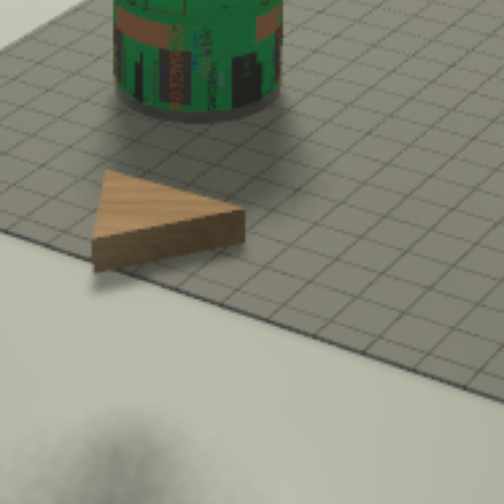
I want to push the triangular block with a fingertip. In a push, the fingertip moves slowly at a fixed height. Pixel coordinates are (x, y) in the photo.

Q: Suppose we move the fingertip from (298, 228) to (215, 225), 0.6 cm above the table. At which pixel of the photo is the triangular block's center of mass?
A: (147, 222)

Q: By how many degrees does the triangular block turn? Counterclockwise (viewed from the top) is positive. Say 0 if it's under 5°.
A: 0
